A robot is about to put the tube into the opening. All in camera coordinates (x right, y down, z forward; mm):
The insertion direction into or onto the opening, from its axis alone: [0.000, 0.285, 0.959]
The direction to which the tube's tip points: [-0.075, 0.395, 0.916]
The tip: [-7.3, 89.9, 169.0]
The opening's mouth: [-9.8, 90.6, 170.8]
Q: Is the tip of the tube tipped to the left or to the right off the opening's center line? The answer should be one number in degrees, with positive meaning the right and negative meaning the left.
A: -4

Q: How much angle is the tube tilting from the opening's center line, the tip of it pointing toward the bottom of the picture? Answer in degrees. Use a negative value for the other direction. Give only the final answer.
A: 7

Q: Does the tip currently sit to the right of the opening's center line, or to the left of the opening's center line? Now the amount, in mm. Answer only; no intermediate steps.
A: 2.5 mm right
